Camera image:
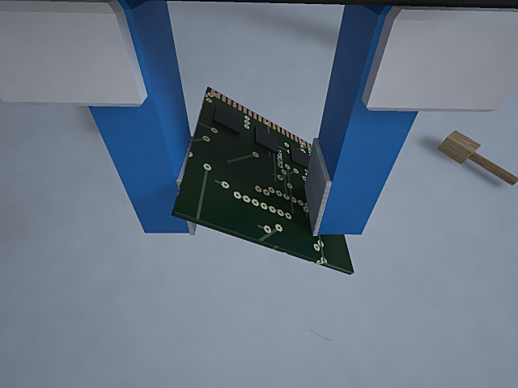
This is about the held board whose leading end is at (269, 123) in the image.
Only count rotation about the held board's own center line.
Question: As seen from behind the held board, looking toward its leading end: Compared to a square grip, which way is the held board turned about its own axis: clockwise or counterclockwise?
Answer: clockwise

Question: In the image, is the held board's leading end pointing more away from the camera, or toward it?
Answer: away
